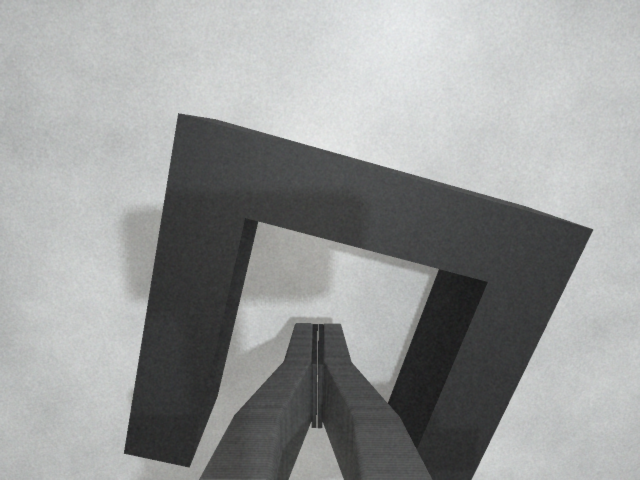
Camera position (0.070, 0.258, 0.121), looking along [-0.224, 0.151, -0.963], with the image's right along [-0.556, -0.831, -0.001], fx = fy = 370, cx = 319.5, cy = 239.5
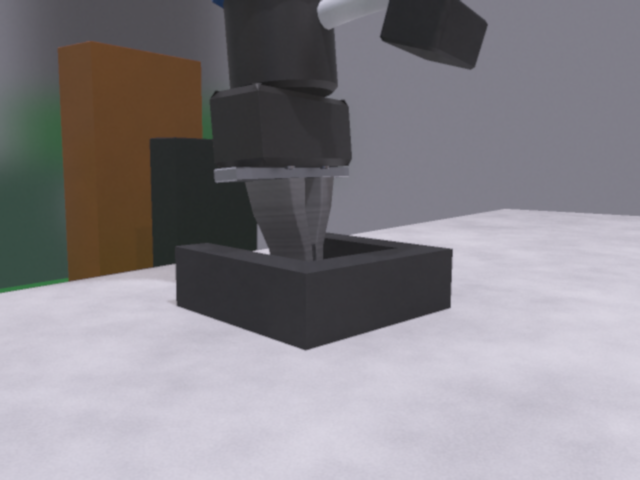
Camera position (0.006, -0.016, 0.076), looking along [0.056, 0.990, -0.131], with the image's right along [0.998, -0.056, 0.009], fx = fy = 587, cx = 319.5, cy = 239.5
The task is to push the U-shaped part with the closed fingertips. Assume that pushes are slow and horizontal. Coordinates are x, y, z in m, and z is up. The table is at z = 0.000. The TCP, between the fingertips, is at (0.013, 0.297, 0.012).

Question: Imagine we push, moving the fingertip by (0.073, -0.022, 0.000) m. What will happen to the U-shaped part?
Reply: It slides, and turns clockwise by about 10° (seen from above).
